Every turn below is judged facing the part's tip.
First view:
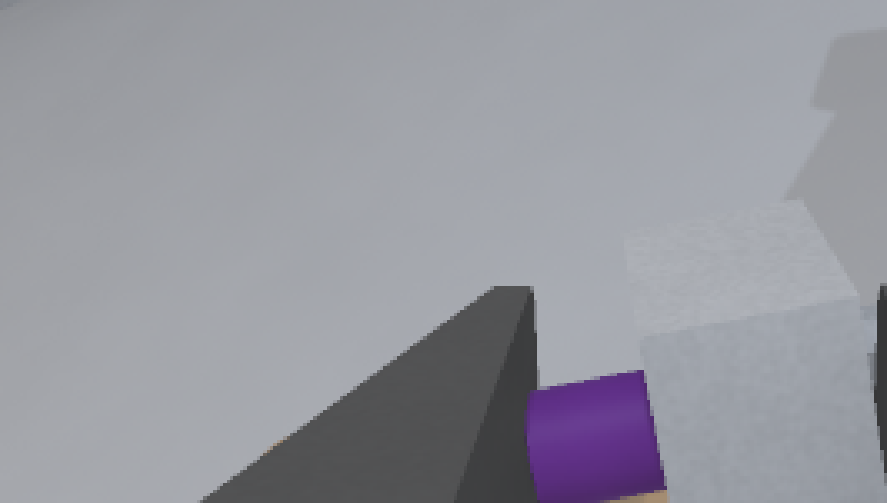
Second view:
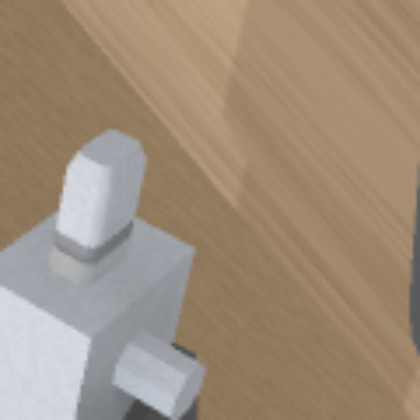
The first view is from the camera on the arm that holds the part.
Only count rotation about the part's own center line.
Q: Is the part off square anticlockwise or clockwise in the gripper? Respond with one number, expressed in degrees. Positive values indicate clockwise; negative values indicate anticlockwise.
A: 9.2
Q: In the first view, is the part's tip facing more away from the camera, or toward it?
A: away
